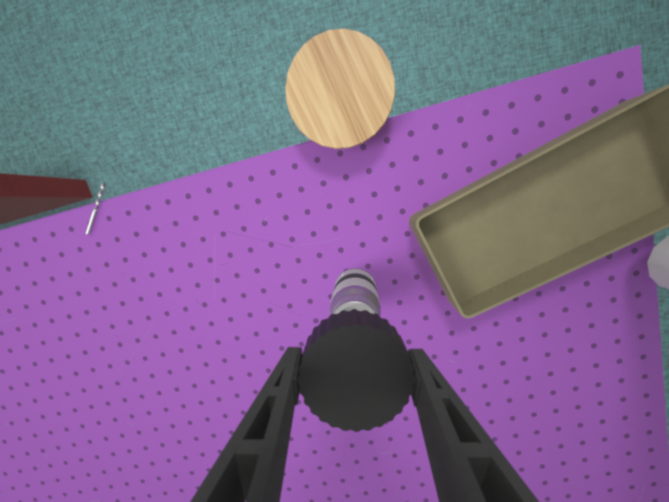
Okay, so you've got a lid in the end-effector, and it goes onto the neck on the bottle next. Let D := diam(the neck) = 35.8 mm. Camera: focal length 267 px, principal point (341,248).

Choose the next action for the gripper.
Tilt the lid's back end 3.1 degrees to the left, pivoting on its leading end. Move the lid 25.6 mm away from the viewer. Then slide it straight on.
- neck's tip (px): (354,324)
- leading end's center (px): (354,357)
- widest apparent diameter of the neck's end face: 46 px
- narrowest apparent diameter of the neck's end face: 43 px
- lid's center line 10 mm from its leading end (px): (355,372)
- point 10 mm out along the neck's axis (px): (354,330)
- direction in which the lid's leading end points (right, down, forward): [0.00, -0.15, 0.99]
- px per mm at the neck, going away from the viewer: 1.3
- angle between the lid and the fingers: 13.8 degrees
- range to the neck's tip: 20.7 cm
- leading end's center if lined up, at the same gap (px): (354,411)
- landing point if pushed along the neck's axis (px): (355,291)
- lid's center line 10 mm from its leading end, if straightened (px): (354,372)
